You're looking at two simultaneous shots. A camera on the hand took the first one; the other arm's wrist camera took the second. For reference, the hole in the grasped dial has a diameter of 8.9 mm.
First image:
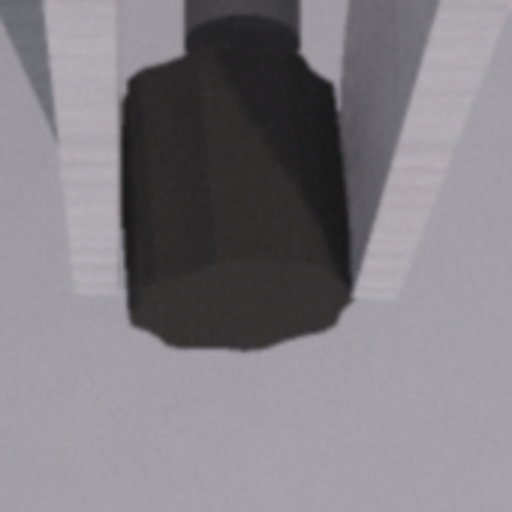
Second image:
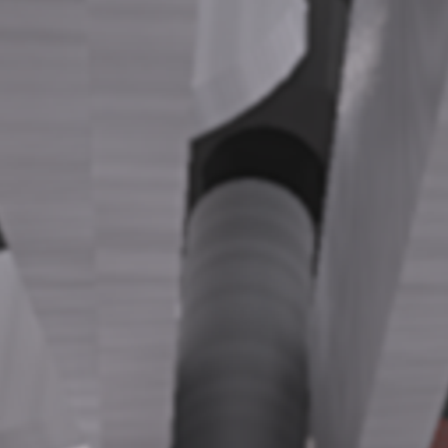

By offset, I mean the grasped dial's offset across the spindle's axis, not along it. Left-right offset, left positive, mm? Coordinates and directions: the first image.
1.3 mm
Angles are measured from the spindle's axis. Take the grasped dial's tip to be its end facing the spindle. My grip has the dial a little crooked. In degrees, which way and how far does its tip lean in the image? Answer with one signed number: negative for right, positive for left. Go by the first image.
4°
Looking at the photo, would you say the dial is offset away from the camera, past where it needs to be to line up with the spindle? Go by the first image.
Yes
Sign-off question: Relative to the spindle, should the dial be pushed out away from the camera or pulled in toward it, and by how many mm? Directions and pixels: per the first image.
In toward the camera, 1.2 mm
